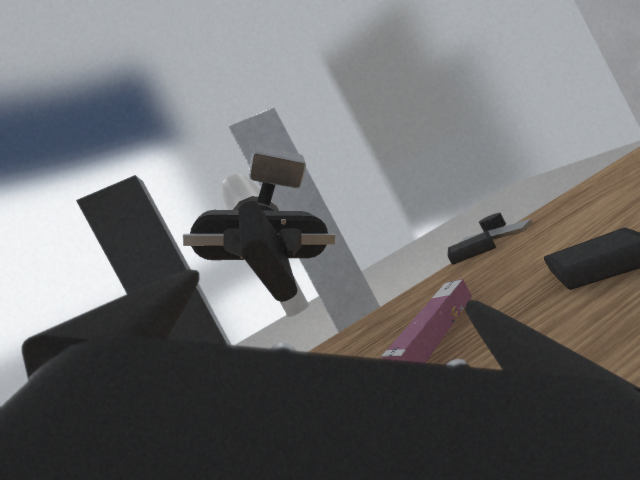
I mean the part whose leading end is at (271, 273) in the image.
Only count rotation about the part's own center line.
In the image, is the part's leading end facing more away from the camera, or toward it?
toward
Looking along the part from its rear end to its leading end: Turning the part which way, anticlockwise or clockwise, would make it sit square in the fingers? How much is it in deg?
anticlockwise, 31.8°
